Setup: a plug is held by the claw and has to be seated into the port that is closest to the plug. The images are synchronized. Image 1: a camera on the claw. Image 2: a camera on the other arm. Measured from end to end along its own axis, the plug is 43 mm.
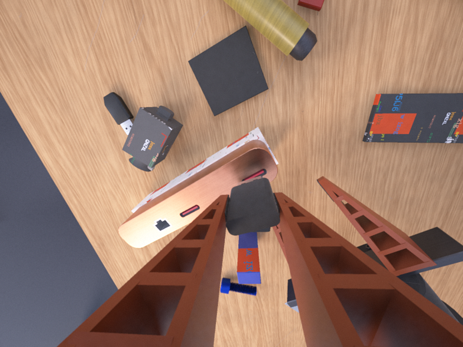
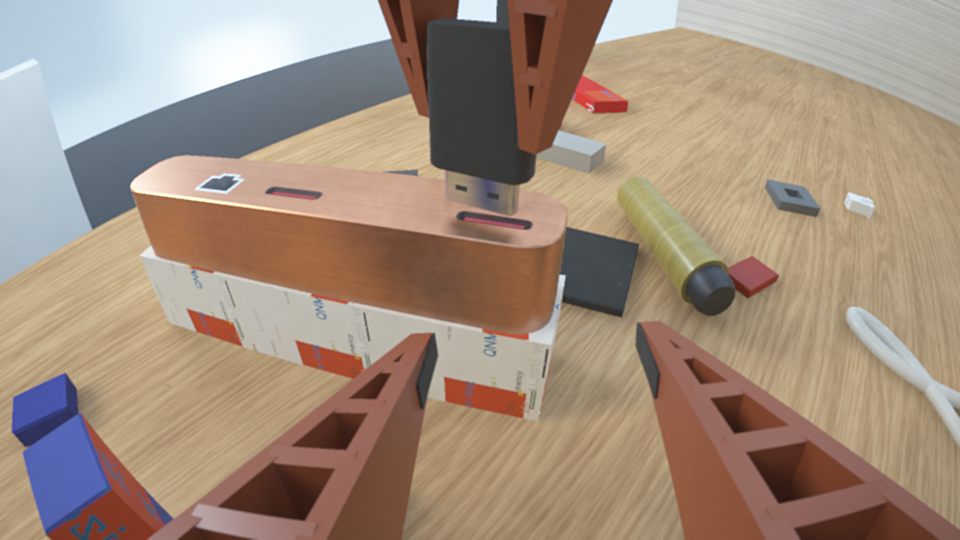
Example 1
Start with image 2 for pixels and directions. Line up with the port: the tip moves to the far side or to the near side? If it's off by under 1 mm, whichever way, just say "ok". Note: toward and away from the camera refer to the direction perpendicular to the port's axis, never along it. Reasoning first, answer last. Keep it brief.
Image 2: tip at (480, 204), port at (494, 220)
Image 1: tip at (250, 181), port at (254, 176)
Let g be the gap along the axis, d the offset away from image 2's camera, and s the offset to the right in image 2
s ≈ -3.3 mm
In image 2 it looks 3.7 mm out along the axis: 0.86 g + 0.52 d + 0.01 s = 3.7
In image 1 it looks 3.1 mm out along the axis: 0.4 g - 0.73 d - 0.55 s = 3.1
Solving: g = 4.1 mm, d = 0.5 mm
Answer: ok
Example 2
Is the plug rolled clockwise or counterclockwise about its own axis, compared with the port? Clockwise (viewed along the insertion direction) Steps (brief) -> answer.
Across its tip, its midline runs from (446, 195) to (516, 213)
Matched to the port, that would run from (443, 199) to (519, 209)
So it's rolled about 11° clockwise
Answer: Clockwise
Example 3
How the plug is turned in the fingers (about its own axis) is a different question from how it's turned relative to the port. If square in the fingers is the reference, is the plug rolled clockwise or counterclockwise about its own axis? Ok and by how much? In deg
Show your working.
Across its tip, its midline runs from (446, 195) to (516, 213)
Square in the fingers, that would run from (453, 191) to (511, 218)
So it's rolled about 16° counterclockwise
Answer: Counterclockwise, 16°
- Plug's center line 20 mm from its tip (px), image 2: (482, 126)
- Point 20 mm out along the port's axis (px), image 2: (496, 144)
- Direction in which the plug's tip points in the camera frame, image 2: [-0.02, 0.80, 0.60]
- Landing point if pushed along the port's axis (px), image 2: (480, 218)
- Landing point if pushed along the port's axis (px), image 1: (250, 179)
